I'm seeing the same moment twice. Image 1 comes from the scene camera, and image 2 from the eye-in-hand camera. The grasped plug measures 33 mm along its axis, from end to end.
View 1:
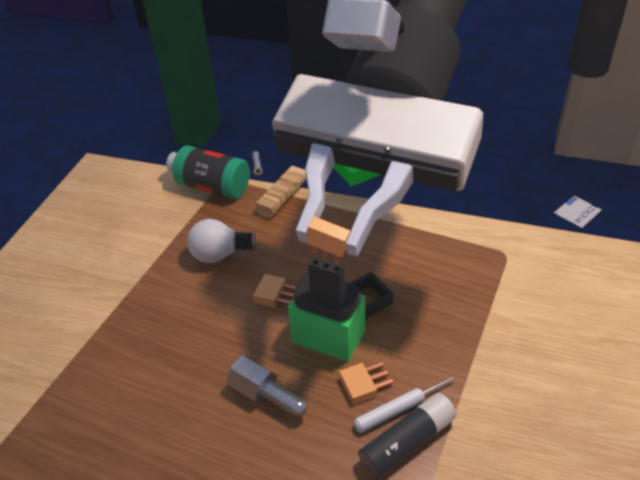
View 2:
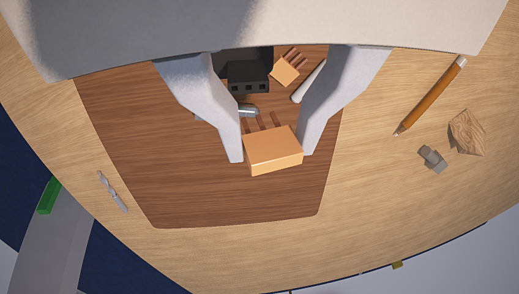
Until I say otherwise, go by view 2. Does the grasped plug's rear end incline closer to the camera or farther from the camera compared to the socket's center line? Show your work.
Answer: Tip at (257, 116)
30 mm back along its center line: (275, 159)
If it were straight, that would be at (264, 155)
The difference has a component of 7.3 px farther from the camera
At about 1.54 px/mm, that's 7.3 / 1.54 = 4.7 mm
Its rear end leans asin(4.7 / 30) = 9° that way, so its tip points closer to the camera
Answer: farther
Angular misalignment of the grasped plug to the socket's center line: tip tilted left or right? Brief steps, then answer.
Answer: Tip at (257, 116)
30 mm back along its center line: (275, 159)
If it were straight, that would be at (264, 155)
The difference has a component of 11.2 px right
At about 2.2 px/mm, that's 11.2 / 2.2 = 5.1 mm
Its rear end leans asin(5.1 / 30) = 10° that way, so its tip points left
Answer: left
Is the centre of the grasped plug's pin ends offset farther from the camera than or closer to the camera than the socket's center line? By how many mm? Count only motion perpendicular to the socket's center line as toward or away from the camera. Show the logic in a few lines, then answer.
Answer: View 2: tip at (257, 116), socket at (248, 88)
View 1: tip at (324, 257), socket at (326, 265)
Let g be the gap along the axis, d the offset away from view 2's camera, and s the offset to the right in view 2
s ≈ 2.7 mm
In view 2 it looks 15.6 mm out along the axis: 0.49 g + 0.87 d - 0.02 s = 15.6
In view 1 it looks 5.2 mm out along the axis: 0.69 g - 0.68 d - 0.26 s = 5.2
Solving: g = 16.9 mm, d = 8.5 mm
Answer: farther, 8.5 mm
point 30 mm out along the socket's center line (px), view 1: (324, 233)
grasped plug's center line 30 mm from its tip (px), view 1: (328, 231)
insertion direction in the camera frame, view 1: [0.04, 0.72, 0.70]
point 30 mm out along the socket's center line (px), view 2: (252, 118)
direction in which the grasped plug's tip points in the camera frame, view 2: [-0.29, -0.74, 0.61]
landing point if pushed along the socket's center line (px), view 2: (254, 99)
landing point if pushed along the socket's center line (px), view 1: (325, 274)
